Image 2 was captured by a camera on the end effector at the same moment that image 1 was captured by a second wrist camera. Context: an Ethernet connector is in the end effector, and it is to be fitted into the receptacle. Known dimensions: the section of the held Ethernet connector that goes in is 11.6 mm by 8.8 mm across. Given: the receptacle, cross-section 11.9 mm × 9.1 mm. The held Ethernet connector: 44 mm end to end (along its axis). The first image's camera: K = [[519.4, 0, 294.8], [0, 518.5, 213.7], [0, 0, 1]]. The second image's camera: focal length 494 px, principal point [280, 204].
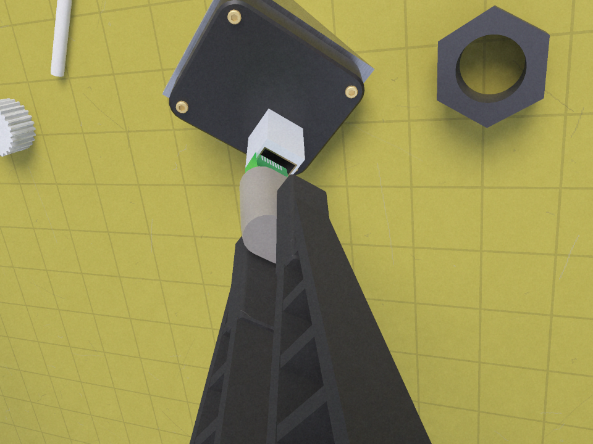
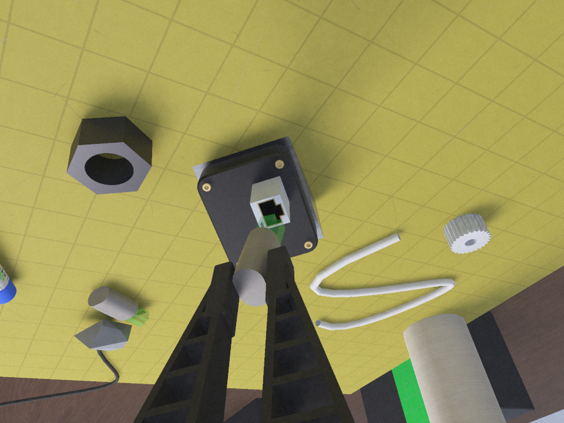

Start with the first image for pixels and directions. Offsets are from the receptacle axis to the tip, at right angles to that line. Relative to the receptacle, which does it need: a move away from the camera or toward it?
away
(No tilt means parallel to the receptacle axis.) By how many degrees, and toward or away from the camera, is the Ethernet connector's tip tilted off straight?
9 degrees, away from the camera.
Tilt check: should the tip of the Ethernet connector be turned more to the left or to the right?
right
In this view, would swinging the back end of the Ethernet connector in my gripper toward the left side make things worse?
No
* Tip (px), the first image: [265, 168]
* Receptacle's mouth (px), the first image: [274, 164]
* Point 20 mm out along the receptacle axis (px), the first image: [274, 199]
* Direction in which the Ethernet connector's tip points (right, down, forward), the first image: [-0.11, -0.49, 0.86]
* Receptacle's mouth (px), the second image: [270, 213]
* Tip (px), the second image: [271, 226]
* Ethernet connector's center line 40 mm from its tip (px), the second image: [253, 281]
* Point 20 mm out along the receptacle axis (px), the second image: [269, 234]
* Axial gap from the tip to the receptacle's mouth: 6 mm
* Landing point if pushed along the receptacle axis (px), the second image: [272, 219]
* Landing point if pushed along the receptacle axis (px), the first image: [266, 158]
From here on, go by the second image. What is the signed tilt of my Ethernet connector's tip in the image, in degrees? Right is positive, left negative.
9°
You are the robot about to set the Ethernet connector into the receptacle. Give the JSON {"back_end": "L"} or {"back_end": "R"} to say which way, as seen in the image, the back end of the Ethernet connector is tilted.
{"back_end": "L"}
